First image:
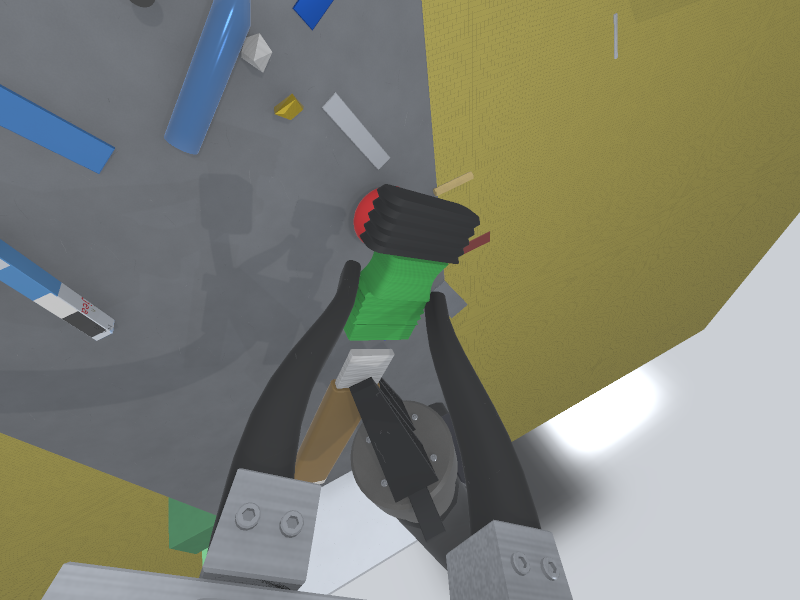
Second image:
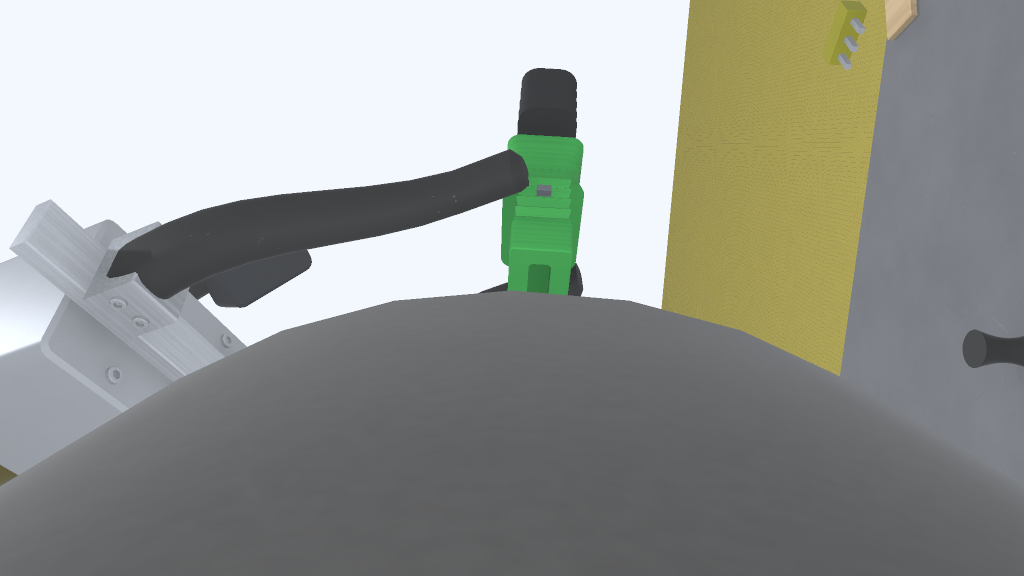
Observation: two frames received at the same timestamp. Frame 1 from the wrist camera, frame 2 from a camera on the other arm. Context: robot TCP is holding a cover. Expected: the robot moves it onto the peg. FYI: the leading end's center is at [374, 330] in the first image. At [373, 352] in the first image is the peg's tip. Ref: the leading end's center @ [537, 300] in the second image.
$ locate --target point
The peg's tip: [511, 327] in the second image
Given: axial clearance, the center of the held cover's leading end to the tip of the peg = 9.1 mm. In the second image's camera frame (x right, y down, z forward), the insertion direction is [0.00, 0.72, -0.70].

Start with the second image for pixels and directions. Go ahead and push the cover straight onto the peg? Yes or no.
No. Tilt the cover's back end 3 degrees left, pivoting on its leading end. Move the cover 6.1 mm left and 0.7 mm toward the camera. Then guide it straight on.
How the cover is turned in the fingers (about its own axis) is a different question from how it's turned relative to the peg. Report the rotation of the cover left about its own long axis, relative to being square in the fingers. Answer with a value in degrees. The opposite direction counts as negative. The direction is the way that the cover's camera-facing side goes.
-25
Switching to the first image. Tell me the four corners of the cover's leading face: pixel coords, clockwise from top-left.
[338, 320], [396, 321], [409, 340], [348, 341]
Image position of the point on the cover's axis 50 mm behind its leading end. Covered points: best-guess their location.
[415, 242]
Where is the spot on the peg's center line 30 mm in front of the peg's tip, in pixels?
[397, 307]
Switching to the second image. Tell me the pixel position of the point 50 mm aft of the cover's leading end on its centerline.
[543, 173]
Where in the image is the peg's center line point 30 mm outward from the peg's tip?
[511, 240]
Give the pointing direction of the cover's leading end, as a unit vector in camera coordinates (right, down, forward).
[-0.06, 0.72, -0.69]
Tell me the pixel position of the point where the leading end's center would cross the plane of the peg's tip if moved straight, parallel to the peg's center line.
[538, 329]
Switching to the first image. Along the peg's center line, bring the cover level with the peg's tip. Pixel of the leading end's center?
[368, 343]
